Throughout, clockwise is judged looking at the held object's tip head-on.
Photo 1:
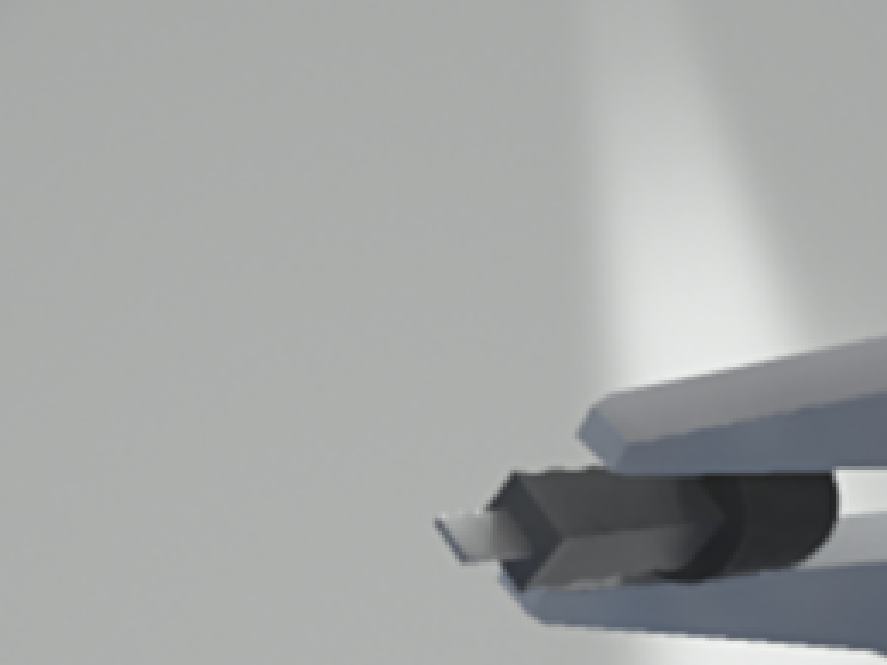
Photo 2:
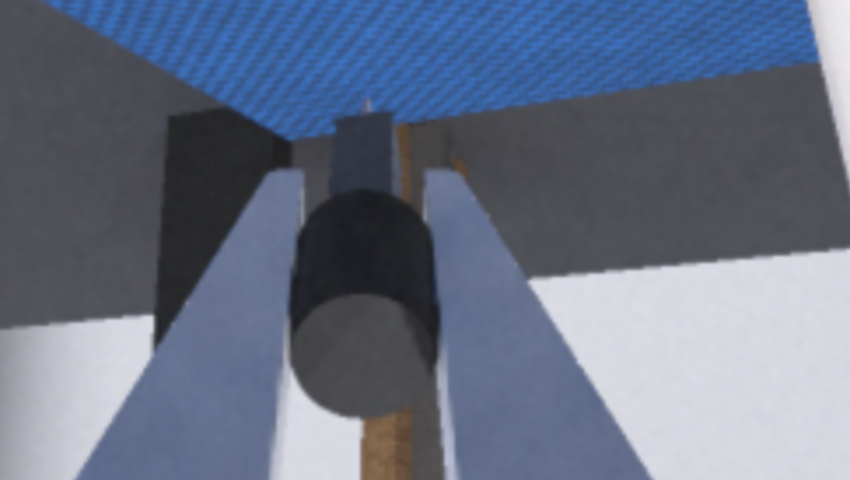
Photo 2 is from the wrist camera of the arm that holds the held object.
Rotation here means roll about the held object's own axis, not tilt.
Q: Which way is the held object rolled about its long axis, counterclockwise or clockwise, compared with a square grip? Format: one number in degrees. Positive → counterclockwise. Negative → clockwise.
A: -9
